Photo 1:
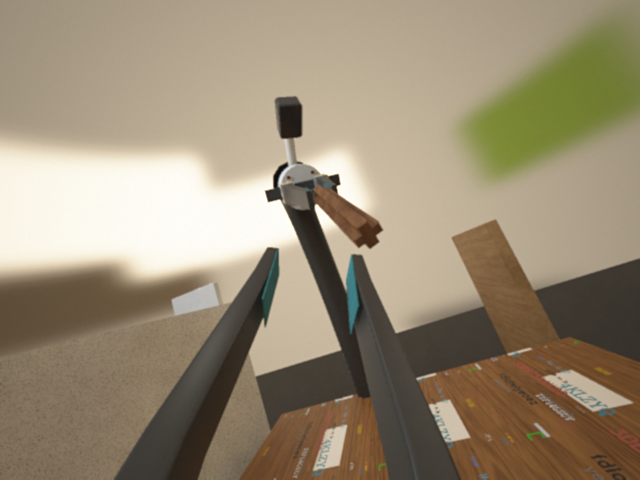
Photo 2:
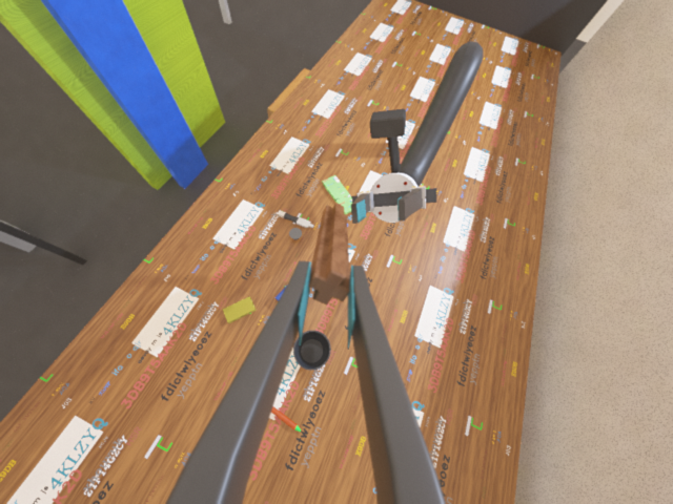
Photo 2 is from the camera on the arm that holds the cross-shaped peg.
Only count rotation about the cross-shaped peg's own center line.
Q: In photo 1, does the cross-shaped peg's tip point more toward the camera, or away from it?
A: Toward

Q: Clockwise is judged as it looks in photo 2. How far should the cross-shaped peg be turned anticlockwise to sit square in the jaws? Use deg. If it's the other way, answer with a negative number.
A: +24

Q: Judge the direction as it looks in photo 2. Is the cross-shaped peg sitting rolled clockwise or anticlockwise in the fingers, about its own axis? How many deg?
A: Clockwise, 24°
